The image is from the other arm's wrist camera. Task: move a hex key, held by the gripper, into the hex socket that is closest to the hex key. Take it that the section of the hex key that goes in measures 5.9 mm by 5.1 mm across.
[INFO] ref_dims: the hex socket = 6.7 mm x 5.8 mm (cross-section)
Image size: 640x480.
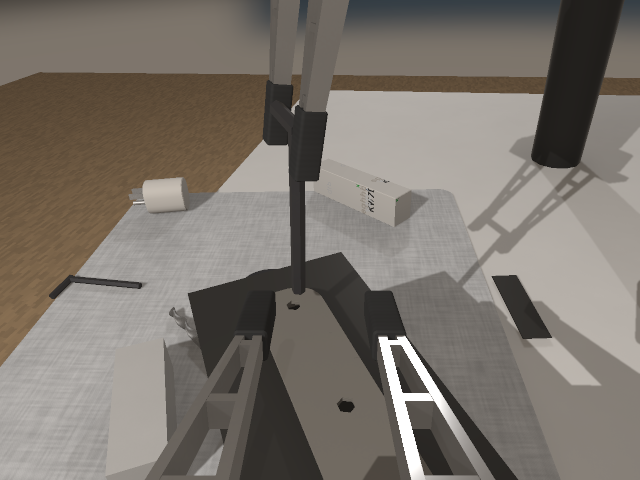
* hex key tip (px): [298, 291]
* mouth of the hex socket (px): [293, 305]
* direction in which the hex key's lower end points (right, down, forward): [-0.01, 0.84, 0.54]
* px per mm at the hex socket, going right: 2.3
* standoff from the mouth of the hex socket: 9.5 mm
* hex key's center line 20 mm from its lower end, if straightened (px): [294, 252]
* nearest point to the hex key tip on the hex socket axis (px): [292, 288]
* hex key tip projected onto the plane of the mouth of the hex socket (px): [300, 308]
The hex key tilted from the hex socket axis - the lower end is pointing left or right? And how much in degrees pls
3.6 degrees left
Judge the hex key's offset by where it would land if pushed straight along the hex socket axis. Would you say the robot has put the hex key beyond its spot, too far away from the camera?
No
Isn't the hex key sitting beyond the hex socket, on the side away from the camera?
No
